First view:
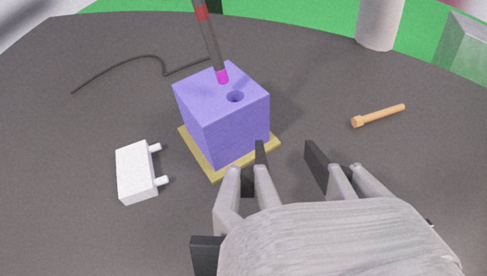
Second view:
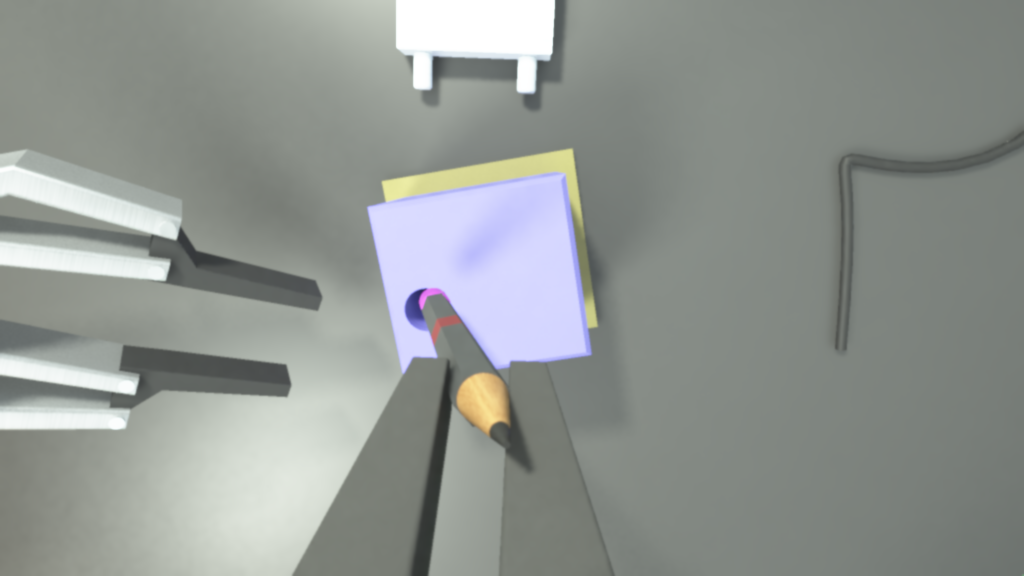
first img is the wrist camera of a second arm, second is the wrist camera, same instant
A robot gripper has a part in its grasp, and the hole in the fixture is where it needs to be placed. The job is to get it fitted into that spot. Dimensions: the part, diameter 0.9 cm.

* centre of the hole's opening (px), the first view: x=235, y=96
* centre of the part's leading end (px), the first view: x=224, y=82
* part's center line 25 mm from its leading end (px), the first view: x=214, y=54
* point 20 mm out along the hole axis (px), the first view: x=232, y=76
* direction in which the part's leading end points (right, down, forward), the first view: [0.24, 0.74, 0.63]
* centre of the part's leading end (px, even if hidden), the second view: x=433, y=301
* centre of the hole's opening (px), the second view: x=426, y=309
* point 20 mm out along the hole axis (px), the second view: x=416, y=325
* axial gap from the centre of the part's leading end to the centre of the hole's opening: 13.6 mm
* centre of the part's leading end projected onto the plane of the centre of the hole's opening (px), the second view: x=439, y=292
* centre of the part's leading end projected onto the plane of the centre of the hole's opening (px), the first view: x=226, y=95
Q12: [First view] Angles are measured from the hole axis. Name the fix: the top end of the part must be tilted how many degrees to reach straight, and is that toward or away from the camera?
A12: 11 degrees toward the camera
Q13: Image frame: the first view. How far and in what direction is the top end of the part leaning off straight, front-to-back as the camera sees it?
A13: 11° away from the camera
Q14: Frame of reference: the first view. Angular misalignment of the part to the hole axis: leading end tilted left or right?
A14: right
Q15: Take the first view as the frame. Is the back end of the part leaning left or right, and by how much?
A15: Left, 8°
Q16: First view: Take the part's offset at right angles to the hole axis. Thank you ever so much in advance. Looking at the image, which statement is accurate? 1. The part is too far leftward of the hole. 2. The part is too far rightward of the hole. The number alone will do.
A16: 1
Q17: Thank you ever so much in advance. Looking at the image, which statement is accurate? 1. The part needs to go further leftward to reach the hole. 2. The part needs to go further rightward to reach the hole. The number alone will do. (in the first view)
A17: 2
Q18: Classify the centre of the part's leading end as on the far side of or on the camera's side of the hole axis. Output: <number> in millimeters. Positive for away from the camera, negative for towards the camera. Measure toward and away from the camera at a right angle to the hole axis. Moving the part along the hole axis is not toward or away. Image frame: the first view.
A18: 2.8
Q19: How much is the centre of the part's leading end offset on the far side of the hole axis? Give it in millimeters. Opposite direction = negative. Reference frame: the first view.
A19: 2.8
